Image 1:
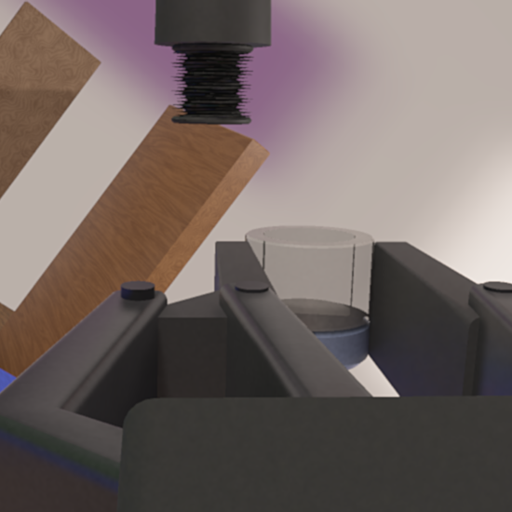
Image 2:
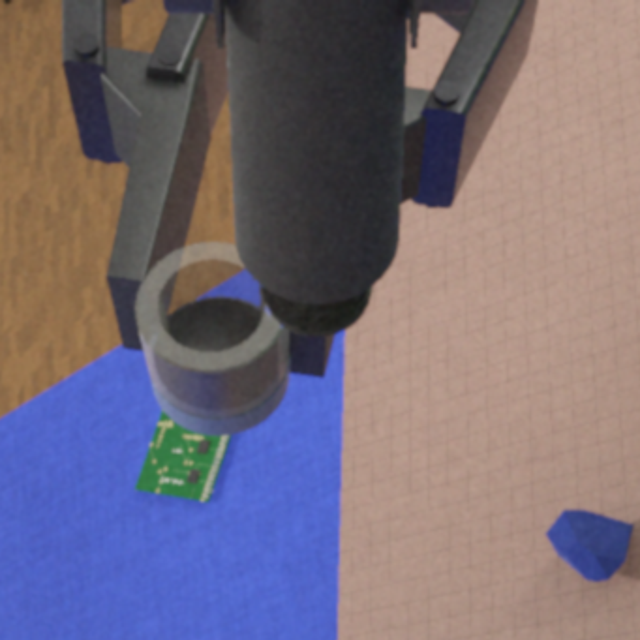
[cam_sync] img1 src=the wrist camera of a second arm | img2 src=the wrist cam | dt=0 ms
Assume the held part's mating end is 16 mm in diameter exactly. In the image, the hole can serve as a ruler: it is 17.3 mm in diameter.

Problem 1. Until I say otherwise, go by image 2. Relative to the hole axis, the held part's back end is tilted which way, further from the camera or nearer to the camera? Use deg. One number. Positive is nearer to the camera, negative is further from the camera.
0
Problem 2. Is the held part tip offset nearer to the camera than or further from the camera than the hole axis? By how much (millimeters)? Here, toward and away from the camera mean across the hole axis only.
nearer, 11.6 mm
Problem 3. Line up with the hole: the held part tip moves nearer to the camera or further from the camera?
further
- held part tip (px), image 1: (211, 123)
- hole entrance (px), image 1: (309, 234)
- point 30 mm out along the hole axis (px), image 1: (316, 71)
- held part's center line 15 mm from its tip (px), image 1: (212, 42)
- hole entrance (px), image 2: (211, 305)
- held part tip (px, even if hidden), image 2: (317, 291)
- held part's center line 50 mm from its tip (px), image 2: (317, 42)
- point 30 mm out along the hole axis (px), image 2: (195, 190)
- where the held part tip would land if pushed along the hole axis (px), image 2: (317, 361)
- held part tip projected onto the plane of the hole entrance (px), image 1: (209, 228)
